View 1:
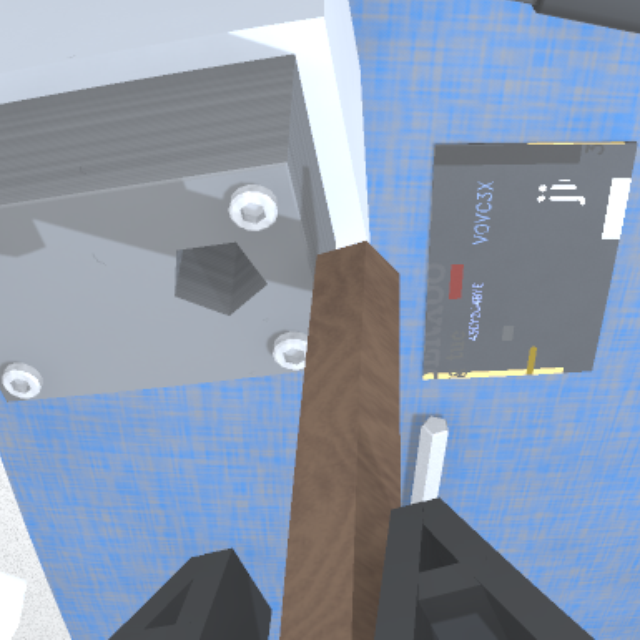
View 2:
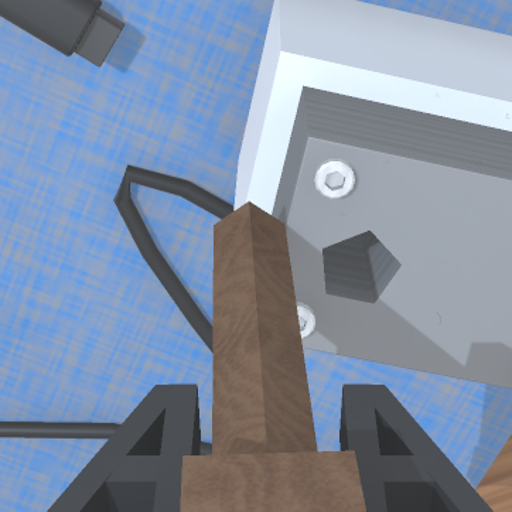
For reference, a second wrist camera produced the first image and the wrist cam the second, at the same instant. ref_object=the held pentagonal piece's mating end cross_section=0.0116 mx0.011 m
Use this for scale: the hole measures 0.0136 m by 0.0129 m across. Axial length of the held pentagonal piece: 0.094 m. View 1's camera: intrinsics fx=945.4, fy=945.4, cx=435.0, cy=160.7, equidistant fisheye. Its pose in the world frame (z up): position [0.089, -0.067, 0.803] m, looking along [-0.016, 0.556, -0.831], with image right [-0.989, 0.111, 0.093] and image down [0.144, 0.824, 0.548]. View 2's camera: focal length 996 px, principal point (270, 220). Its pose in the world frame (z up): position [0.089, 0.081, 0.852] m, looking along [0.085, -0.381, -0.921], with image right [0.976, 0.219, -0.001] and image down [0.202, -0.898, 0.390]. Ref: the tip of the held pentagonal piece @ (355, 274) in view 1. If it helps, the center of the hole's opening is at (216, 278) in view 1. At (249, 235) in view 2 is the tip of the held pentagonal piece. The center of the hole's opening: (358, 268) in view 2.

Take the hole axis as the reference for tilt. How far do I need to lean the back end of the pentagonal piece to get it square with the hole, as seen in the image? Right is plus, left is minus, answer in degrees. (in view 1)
3.7°
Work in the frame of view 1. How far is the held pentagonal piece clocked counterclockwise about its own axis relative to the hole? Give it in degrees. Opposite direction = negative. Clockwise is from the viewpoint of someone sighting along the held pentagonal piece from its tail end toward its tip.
+12.7
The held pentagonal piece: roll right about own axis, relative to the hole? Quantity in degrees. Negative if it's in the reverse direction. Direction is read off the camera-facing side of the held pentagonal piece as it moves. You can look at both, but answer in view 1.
-12.7
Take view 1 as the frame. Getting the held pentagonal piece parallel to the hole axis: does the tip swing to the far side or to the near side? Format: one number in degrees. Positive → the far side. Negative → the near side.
-0.8
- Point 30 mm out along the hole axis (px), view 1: (196, 447)
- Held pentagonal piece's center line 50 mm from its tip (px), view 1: (339, 590)
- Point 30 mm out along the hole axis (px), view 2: (376, 363)
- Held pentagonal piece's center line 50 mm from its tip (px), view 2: (262, 422)
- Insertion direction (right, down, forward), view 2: [0.00, -0.39, 0.92]
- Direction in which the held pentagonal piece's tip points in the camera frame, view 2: [-0.05, -0.43, 0.90]
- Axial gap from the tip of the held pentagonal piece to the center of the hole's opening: 0.5 mm
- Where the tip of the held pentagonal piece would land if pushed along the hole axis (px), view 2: (249, 233)
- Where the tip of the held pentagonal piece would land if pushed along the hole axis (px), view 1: (354, 272)
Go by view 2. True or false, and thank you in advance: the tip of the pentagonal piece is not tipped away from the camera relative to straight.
True
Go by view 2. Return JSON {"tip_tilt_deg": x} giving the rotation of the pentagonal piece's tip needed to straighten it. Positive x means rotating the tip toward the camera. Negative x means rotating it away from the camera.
{"tip_tilt_deg": -2.6}
